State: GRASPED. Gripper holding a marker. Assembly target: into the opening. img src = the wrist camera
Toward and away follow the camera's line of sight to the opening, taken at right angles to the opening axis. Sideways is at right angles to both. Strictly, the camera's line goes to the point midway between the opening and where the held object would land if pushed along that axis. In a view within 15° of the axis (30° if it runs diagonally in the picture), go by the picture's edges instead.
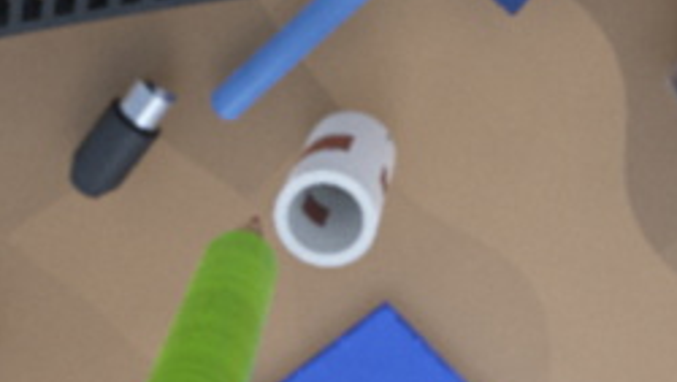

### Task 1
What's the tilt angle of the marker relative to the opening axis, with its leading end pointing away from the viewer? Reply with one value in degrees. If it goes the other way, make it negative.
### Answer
+6.5
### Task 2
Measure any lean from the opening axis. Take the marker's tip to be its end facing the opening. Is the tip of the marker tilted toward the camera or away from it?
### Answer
away
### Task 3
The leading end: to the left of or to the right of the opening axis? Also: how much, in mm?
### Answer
left, 15.6 mm
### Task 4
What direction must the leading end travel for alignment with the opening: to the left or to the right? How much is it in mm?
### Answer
right, 15.6 mm
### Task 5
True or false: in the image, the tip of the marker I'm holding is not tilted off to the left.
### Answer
False
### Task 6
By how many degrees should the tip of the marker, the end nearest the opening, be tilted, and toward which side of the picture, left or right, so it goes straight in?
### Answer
3.3° to the right
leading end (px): (255, 219)
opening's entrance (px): (325, 219)
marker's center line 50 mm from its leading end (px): (228, 297)
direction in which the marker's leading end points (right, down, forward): [0.00, -0.36, 0.93]
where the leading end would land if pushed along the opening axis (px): (263, 205)
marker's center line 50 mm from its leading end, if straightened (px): (205, 314)
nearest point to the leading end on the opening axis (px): (319, 233)
